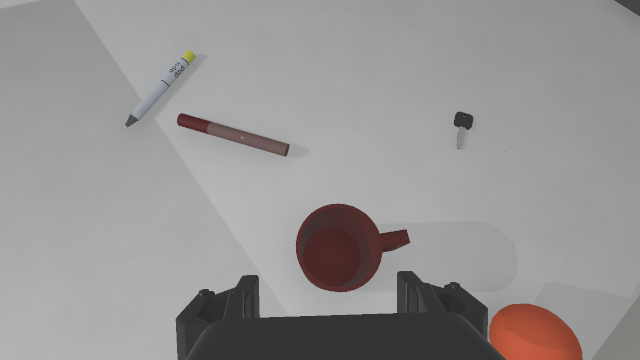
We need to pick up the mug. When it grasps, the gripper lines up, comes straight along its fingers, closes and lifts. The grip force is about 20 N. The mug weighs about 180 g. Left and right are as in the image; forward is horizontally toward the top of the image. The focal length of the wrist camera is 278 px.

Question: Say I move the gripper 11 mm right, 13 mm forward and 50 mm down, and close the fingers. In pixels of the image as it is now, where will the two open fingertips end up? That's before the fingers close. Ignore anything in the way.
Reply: [287, 275] and [390, 272]

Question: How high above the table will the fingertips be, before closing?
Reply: 90 mm

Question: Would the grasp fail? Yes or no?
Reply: Yes
